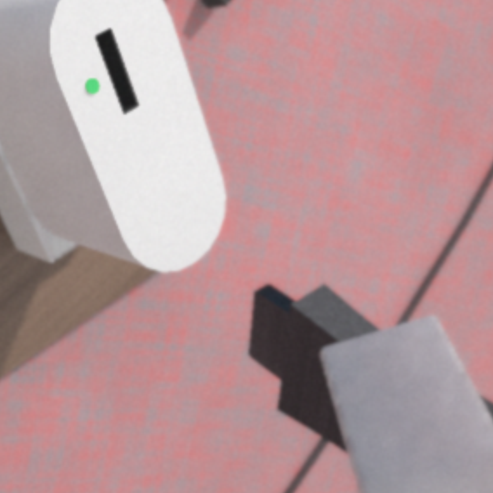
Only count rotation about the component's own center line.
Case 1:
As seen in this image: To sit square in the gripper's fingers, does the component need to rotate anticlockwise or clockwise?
Anticlockwise

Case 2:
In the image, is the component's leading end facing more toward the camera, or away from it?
Away

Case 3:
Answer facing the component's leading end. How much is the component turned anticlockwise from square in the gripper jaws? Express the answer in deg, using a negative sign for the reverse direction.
10.6
